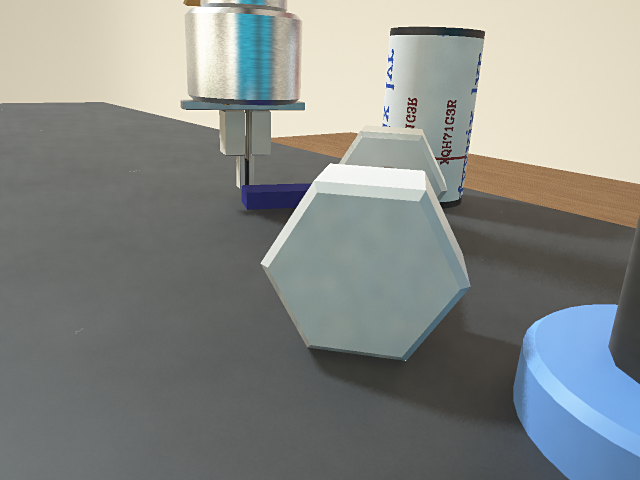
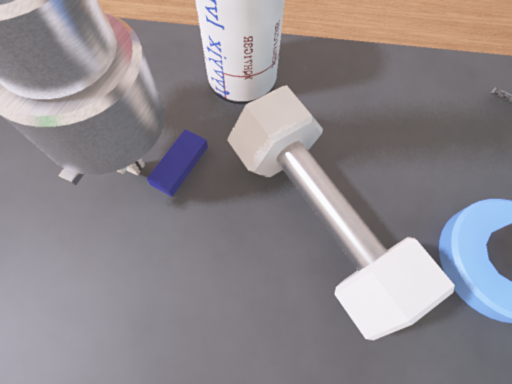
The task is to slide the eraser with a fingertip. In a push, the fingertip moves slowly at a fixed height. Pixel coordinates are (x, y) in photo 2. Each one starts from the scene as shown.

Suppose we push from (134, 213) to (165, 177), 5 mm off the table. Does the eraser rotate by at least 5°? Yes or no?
No

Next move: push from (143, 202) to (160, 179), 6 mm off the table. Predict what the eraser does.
It slides along with almost no turn.

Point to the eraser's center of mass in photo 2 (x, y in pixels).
(178, 162)

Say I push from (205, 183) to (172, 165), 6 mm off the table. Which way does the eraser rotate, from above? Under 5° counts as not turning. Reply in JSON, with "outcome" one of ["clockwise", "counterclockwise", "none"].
{"outcome": "clockwise"}

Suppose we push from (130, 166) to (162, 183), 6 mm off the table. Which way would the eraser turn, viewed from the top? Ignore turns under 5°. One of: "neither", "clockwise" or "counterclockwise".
counterclockwise

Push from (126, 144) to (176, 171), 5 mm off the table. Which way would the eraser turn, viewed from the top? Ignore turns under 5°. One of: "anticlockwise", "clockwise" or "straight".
anticlockwise

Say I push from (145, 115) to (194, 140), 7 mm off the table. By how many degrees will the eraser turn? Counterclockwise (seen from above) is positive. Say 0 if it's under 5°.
-26

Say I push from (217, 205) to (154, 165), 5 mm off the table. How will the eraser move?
It slides, and turns clockwise by about 50° (seen from above).

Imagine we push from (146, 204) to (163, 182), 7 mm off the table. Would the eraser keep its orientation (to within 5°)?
Yes

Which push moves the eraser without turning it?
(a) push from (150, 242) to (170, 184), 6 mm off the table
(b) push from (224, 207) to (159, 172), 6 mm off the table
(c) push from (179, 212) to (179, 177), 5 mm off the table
(a)

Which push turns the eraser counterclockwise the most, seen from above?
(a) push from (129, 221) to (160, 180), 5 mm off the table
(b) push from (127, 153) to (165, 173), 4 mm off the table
(b)
